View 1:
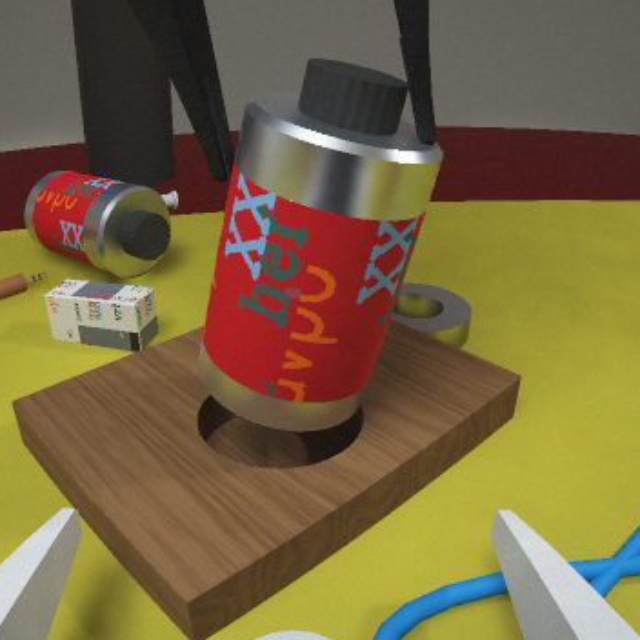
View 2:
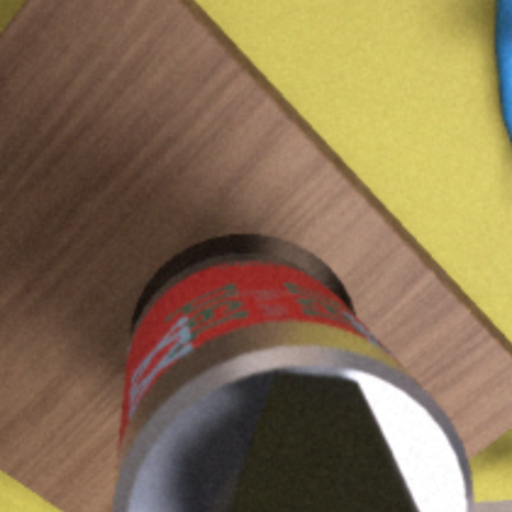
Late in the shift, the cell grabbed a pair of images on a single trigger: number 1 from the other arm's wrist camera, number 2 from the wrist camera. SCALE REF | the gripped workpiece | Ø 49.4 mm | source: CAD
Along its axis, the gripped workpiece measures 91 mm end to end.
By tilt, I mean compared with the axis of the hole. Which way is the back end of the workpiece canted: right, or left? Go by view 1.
It's canted right.

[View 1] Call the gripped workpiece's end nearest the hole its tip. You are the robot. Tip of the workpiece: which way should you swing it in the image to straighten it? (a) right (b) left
a

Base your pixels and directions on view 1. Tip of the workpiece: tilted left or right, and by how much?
Left by 13°

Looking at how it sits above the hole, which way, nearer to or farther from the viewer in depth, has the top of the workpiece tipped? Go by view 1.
Toward the viewer

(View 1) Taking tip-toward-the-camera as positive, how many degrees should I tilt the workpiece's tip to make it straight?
4 degrees
